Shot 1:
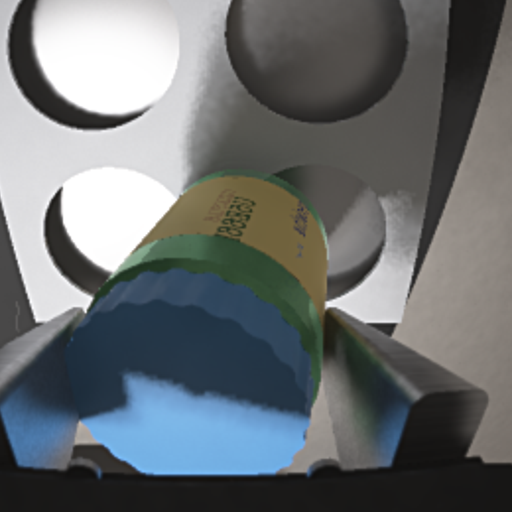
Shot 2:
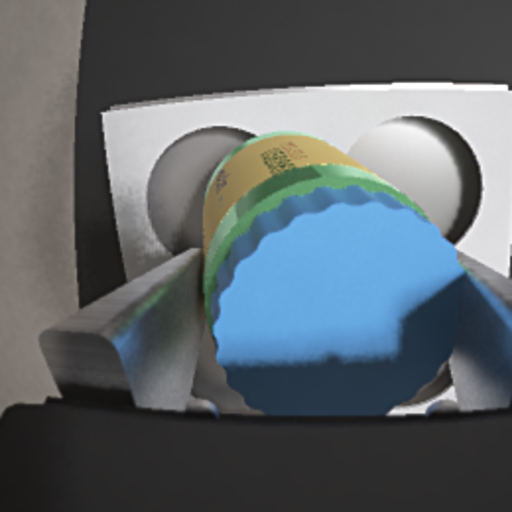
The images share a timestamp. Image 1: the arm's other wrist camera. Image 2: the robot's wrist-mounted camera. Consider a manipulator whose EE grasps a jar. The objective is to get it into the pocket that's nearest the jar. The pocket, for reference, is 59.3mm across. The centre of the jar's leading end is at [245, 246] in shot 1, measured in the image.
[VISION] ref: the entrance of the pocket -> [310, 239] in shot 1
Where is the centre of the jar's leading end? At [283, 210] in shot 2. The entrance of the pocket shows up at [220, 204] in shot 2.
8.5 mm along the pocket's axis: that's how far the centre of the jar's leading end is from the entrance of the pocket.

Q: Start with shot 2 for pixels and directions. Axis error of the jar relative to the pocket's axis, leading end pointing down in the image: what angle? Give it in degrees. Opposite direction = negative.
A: -4

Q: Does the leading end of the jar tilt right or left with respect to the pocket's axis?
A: left
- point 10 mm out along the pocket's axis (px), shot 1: [314, 253]
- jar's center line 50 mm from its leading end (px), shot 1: [213, 326]
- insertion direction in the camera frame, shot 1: [0.06, -0.59, 0.81]
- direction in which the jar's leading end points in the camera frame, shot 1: [0.24, -0.52, 0.82]
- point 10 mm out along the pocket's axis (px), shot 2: [215, 211]
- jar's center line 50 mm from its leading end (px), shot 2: [314, 267]
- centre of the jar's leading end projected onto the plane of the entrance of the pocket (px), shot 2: [284, 204]
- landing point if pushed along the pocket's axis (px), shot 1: [245, 235]

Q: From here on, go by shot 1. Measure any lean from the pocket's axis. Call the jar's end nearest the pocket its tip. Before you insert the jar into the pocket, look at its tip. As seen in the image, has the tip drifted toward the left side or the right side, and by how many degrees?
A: The right side, 9 degrees

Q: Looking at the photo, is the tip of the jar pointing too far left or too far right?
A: It's pointing too far right.
